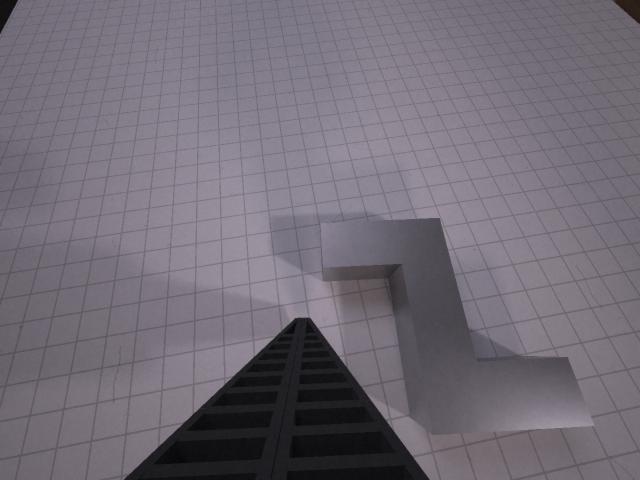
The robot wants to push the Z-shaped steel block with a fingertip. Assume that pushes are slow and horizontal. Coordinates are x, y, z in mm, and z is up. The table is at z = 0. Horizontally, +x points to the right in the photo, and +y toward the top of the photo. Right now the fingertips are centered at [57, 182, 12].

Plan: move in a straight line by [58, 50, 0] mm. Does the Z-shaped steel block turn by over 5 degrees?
Yes

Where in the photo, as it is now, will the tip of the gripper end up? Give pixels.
[392, 250]

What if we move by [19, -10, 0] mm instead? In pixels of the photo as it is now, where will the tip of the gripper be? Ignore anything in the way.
[335, 349]

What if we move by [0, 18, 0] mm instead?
[304, 298]

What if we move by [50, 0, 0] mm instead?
[389, 330]
